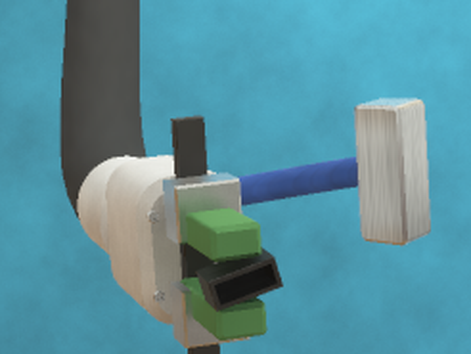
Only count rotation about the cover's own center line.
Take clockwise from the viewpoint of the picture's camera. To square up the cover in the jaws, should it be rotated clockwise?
yes
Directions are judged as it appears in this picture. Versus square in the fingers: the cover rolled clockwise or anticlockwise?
anticlockwise
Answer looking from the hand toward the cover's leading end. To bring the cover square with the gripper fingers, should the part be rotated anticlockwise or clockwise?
anticlockwise
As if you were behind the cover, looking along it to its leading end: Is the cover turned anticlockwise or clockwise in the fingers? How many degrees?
clockwise, 14°
